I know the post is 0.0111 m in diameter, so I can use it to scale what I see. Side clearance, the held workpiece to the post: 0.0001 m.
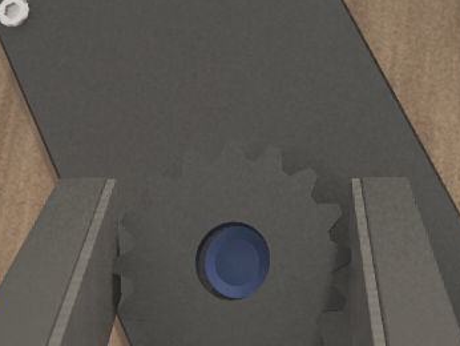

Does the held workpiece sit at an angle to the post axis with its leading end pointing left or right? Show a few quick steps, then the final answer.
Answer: Leading end at [234, 263]
10 mm back along its center line: [231, 259]
If it were straight, that would be at [226, 266]
The difference has a component of 5.1 px right
At about 6.69 px/mm, that's 5.1 / 6.69 = 0.8 mm
Its tail end leans asin(0.8 / 10) = 5° that way, so its leading end points left
Final answer: left
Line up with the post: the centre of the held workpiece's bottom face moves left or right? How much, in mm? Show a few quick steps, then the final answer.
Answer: Leading end at [234, 263], post at [237, 262]
Gap along the axis ≈ 3.3 mm
Pushed straight on, it lands at [237, 262]
Its miss has a component of 0.0 px left
Scale that way ≈ 6.13 px/mm
Offset = 0.0 / 6.13 = 0.0 mm
Final answer: 0.0 mm
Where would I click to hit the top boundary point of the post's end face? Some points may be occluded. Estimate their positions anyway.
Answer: [237, 239]
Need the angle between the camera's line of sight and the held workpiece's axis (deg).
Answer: 4
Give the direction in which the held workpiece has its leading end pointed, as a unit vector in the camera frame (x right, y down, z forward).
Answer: [-0.05, 0.38, 0.92]
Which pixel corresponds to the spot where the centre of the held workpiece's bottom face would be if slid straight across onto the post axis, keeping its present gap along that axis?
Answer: [234, 263]
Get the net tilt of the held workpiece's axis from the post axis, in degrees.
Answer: 7
